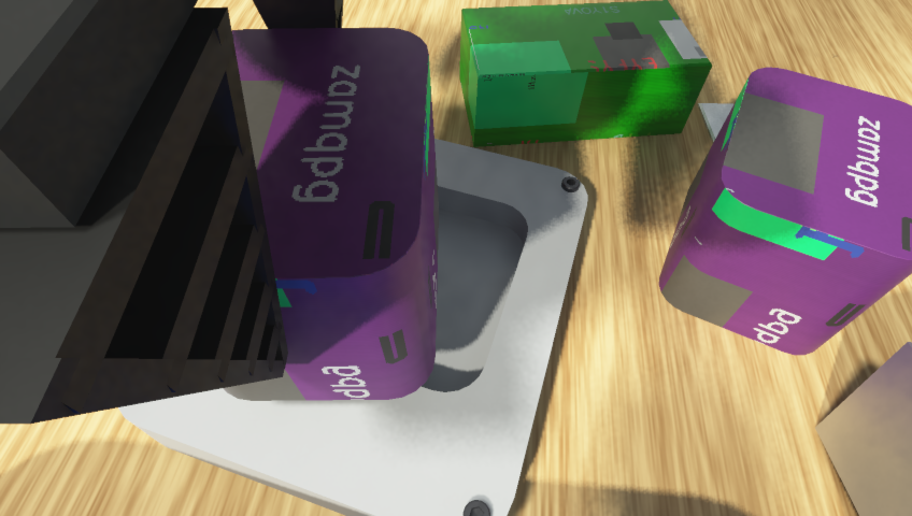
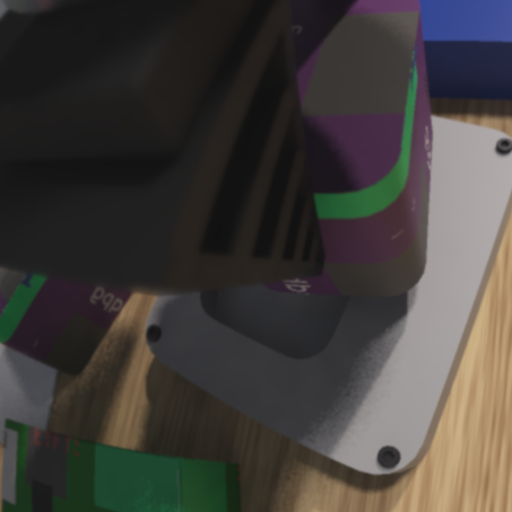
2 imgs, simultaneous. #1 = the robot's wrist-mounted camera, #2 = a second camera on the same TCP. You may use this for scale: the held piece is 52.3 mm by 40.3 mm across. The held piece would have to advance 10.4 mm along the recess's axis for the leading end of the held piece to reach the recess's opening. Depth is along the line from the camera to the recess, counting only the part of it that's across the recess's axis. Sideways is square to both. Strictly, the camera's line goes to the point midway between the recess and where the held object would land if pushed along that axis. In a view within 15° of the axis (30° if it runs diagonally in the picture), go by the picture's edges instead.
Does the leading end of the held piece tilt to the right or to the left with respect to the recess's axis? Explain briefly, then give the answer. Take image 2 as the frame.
Leading end at [346, 193]
30 mm back along its center line: [313, 105]
If it were straight, that would be at [307, 107]
The difference has a component of 5.5 px to the right
At about 5.17 px/mm, that's 5.5 / 5.17 = 1.1 mm
Its back end leans asin(1.1 / 30) = 2° that way, so its leading end points to the left
Answer: Left

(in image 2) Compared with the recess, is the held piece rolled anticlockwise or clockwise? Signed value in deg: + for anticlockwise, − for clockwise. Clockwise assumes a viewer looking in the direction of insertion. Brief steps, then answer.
Across its leading end, its midline runs from [271, 193] to [429, 192]
Matched to the recess, that would run from [280, 172] to [424, 216]
So it's rolled about 19° anticlockwise
Answer: 19
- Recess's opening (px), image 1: [422, 270]
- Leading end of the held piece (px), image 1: [339, 276]
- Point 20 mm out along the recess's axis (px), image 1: [418, 213]
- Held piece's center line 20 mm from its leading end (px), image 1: [316, 213]
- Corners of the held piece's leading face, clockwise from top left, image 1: [267, 184], [439, 182], [434, 399], [206, 401]
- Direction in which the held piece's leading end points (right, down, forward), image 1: [0.01, 0.59, 0.81]
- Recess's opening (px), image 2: [293, 245]
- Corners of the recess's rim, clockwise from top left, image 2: [281, 150], [404, 182], [317, 370], [189, 306]
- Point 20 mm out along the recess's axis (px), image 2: [262, 205]
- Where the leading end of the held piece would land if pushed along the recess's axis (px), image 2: [357, 214]
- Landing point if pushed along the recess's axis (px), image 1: [346, 303]

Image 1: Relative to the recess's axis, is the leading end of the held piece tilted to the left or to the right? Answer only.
Right

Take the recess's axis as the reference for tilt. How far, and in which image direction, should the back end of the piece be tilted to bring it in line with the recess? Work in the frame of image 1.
2° to the right

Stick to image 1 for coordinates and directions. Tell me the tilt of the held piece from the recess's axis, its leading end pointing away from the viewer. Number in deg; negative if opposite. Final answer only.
0
